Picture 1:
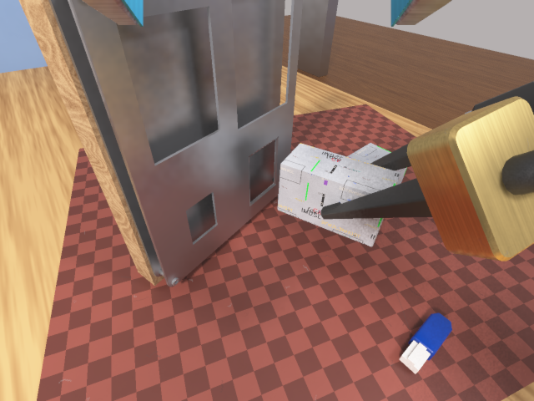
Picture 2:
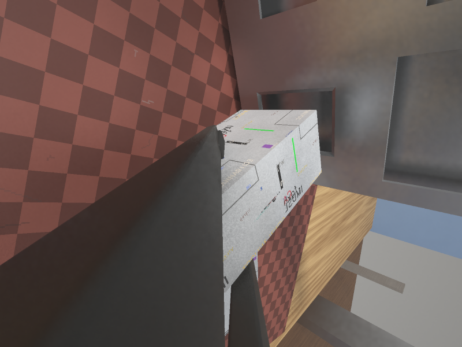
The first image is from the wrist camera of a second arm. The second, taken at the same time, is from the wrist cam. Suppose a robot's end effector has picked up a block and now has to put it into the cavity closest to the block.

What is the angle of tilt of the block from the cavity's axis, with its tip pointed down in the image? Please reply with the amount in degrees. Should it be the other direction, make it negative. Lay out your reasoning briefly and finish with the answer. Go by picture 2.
Tip at (279, 138)
30 mm back along its center line: (249, 165)
If it were straight, that would be at (248, 159)
The difference has a component of 6.2 px down in the image
At about 1.96 px/mm, that's 6.2 / 1.96 = 3.2 mm
Its tail end leans asin(3.2 / 30) = 6° that way, so its tip points up in the image
Answer: -6

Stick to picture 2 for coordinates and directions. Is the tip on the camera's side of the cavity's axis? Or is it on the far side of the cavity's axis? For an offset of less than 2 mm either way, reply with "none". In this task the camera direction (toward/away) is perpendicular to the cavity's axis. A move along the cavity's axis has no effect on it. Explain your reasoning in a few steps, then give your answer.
Picture 2: tip at (279, 138), cavity at (293, 122)
Picture 1: tip at (288, 176), cavity at (263, 172)
Let g be the gap along the axis, d the offset away from picture 2's camera, and s the offset downward in picture 2
s ≈ 4.0 mm
In picture 2 it looks 10.9 mm out along the axis: 0.55 g + 0.83 d - 0.02 s = 10.9
In picture 1 it looks 20.5 mm out along the axis: 0.87 g + 0.46 d + 0.15 s = 20.5
Solving: g = 24.4 mm, d = -3.0 mm
Answer: Camera's side

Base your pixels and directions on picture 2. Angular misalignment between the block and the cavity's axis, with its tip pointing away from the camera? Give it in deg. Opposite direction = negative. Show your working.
If it were straight, the block would be seen about 38° from end-on
It's seen about 43° from end-on
Its tail end leans 43 - 38 = 5° away from the camera, so its tip points towards the camera
Answer: -5

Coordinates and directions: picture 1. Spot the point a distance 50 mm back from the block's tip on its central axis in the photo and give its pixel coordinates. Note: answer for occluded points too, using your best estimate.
(344, 196)

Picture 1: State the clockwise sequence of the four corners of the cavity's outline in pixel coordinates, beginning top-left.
(250, 157), (277, 139), (275, 183), (251, 203)

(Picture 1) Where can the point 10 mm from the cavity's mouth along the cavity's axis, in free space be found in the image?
(273, 176)

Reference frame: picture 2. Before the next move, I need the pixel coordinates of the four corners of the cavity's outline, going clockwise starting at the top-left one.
(259, 95), (331, 91), (331, 153), (265, 145)

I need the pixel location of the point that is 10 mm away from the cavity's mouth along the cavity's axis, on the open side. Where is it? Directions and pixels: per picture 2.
(285, 127)

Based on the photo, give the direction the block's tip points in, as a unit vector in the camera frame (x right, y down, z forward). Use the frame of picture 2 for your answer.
[0.64, -0.54, 0.54]

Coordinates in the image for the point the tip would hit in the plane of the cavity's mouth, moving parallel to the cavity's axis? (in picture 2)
(300, 125)

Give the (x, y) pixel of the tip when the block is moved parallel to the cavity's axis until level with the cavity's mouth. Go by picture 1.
(265, 166)

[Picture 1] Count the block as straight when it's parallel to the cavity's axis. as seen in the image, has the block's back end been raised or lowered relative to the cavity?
it's been raised.
